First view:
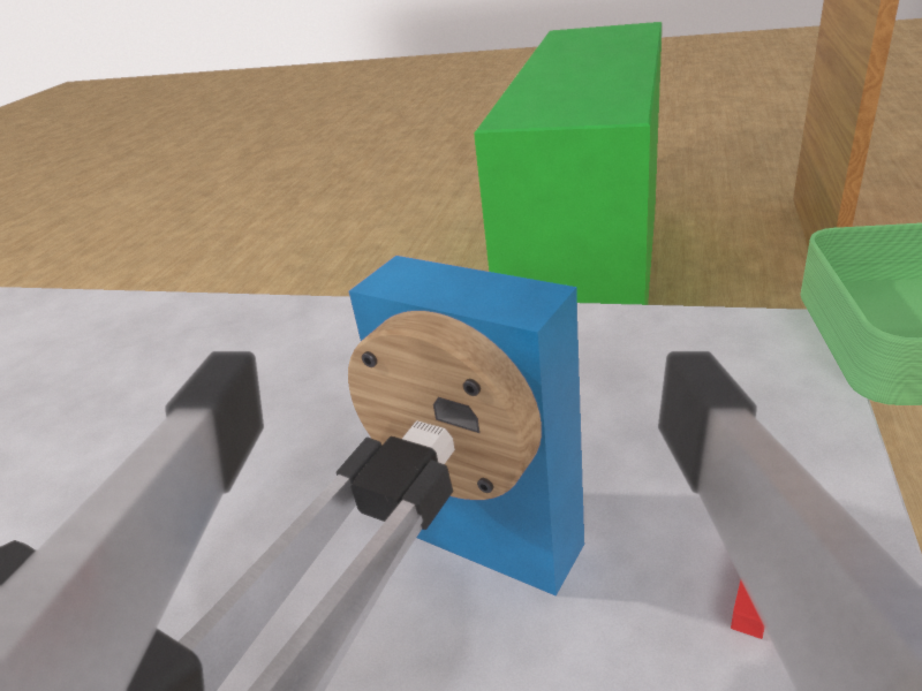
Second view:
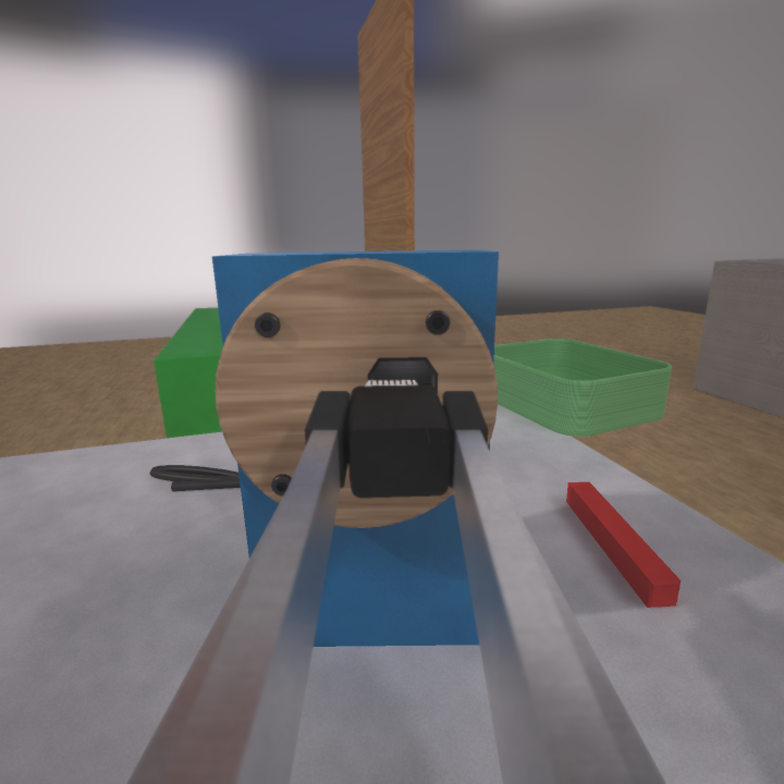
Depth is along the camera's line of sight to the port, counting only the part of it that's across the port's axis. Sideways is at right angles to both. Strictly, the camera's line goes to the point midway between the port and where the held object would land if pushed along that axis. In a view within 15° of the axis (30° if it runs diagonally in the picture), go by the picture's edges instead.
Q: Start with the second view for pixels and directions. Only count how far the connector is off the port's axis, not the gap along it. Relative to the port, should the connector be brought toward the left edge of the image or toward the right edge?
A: It should be brought toward the right edge.

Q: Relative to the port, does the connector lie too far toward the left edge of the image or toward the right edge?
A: It lies too far toward the left edge.

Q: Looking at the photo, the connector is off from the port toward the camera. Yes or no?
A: No

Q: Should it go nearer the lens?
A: Yes

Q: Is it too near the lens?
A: No

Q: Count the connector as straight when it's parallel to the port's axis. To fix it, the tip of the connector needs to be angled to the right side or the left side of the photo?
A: It needs to be angled to the right side.

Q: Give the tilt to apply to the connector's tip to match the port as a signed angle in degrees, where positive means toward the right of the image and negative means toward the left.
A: +3°

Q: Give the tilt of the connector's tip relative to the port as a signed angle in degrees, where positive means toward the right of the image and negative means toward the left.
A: -3°
